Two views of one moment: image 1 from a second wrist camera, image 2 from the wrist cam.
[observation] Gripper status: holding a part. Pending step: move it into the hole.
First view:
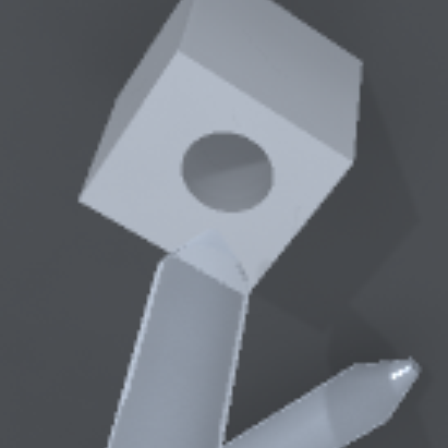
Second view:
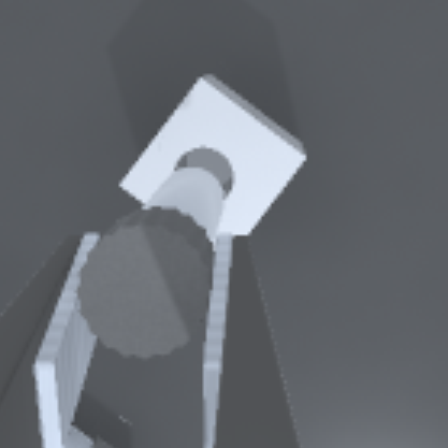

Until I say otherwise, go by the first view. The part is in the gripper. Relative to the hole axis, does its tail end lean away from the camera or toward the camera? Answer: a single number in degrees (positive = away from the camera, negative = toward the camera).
0
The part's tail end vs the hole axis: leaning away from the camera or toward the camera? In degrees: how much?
0°
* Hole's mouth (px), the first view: (227, 173)
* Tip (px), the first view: (212, 238)
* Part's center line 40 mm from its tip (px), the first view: (176, 398)
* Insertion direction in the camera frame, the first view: [0.00, -0.64, 0.76]
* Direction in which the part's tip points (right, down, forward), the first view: [0.00, -0.64, 0.76]
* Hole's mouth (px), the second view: (203, 177)
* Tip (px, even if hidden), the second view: (196, 190)
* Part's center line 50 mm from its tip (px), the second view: (172, 236)
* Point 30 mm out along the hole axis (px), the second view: (193, 197)
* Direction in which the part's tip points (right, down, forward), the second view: [0.00, 0.00, 1.00]
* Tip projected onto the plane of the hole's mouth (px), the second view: (203, 177)
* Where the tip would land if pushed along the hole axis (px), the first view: (227, 173)
